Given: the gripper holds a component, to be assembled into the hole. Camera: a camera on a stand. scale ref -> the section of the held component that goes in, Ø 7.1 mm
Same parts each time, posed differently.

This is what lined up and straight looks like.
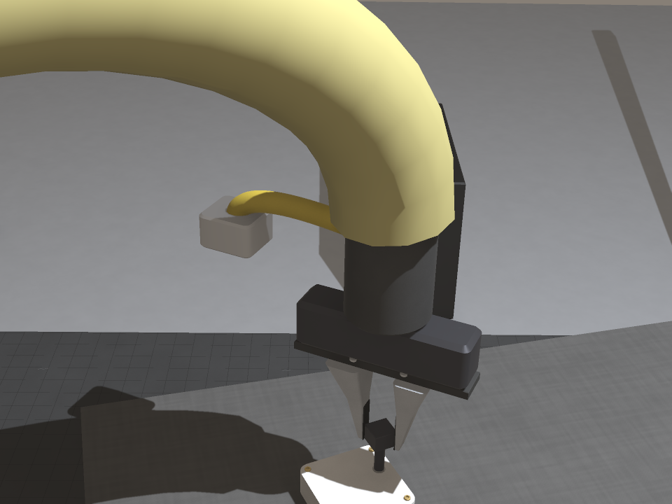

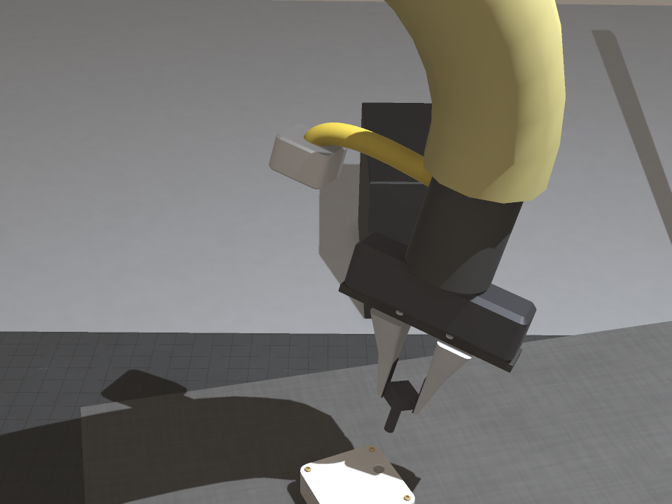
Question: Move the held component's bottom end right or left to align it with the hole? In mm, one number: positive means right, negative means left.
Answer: -5.3
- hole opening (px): (378, 468)
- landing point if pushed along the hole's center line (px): (387, 462)
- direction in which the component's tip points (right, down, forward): [-0.25, 0.84, 0.47]

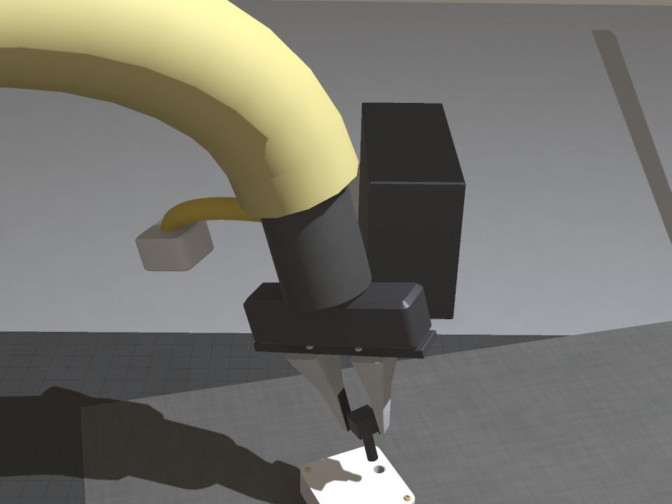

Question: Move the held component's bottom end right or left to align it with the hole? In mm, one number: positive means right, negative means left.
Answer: 4.3
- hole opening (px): (378, 468)
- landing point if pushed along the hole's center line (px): (371, 481)
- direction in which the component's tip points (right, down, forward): [0.21, 0.90, 0.39]

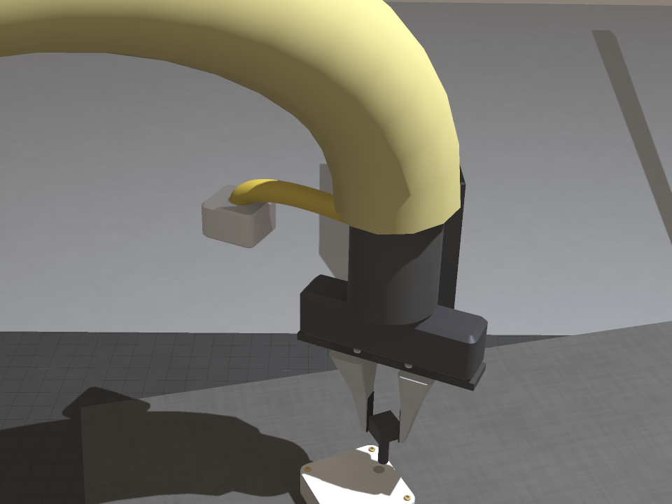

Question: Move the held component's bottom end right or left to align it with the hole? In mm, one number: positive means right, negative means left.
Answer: -2.5
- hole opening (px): (378, 468)
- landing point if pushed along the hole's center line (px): (382, 471)
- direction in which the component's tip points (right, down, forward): [-0.02, 0.86, 0.50]

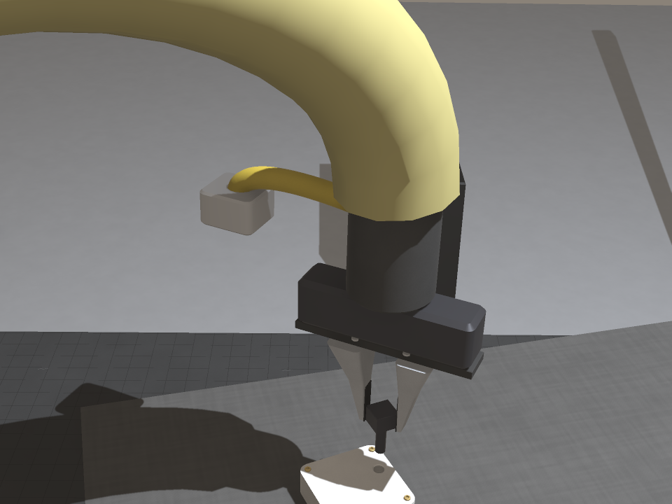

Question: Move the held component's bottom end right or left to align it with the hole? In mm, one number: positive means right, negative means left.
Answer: -0.1
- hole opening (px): (378, 468)
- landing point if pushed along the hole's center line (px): (379, 468)
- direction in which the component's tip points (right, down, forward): [-0.02, 0.86, 0.50]
